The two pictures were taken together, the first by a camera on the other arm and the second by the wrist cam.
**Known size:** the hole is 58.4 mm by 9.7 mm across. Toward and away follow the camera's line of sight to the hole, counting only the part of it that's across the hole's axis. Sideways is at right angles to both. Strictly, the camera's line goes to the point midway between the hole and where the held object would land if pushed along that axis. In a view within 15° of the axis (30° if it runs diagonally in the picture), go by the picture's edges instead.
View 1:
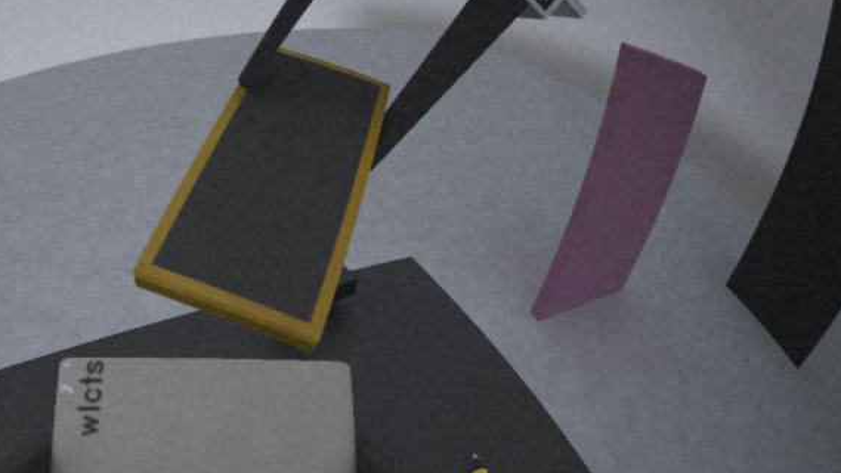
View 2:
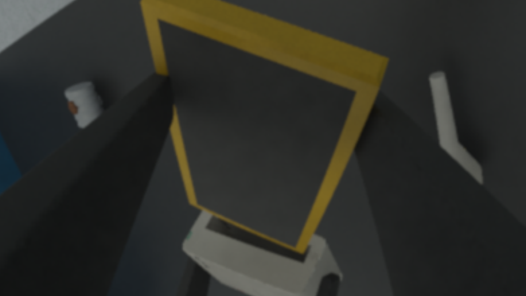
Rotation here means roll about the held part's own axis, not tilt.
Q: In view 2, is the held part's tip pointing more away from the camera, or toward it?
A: Away
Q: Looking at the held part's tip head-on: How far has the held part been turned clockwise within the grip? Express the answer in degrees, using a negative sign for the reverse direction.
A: -22
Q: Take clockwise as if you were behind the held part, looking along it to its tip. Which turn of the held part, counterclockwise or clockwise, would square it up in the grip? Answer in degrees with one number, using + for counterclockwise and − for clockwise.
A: 22
